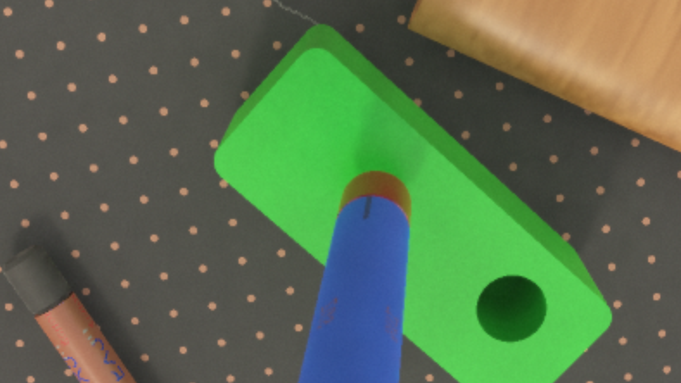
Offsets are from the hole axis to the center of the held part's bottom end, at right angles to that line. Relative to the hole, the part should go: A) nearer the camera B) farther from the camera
B

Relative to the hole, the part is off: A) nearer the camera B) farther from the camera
A

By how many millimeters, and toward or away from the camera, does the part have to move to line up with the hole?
26 mm away from the camera.

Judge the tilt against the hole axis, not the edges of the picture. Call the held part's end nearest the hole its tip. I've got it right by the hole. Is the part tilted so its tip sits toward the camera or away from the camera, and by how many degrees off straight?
Tip toward the camera, 4°

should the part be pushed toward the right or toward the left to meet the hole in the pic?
toward the right

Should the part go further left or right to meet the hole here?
right

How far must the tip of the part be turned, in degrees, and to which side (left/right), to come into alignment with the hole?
5 degrees, left
